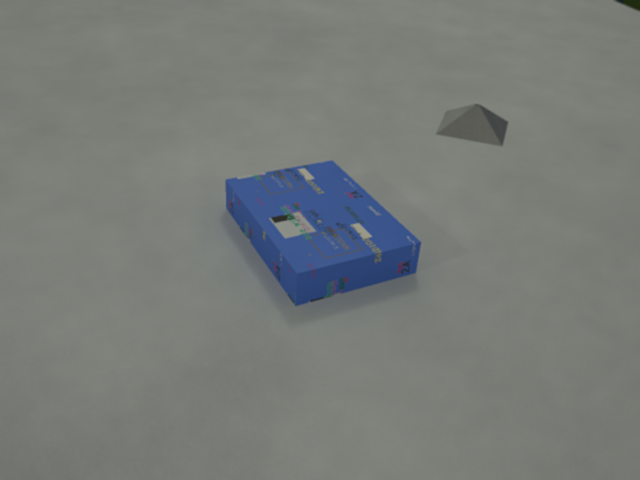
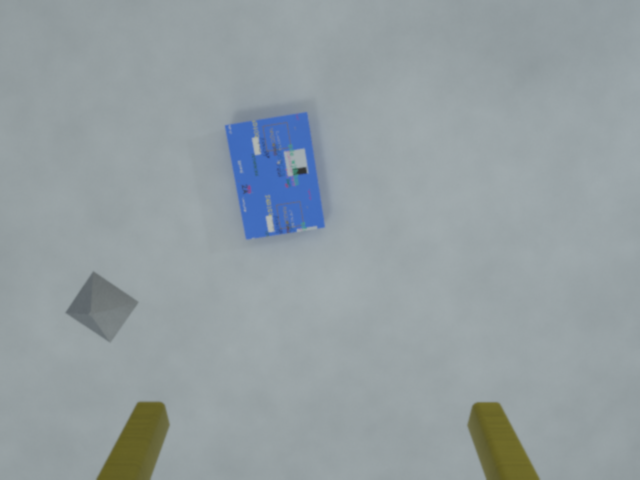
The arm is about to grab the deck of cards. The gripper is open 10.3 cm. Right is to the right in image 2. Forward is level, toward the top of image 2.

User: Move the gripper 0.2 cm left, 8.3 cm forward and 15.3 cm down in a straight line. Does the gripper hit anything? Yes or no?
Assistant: No
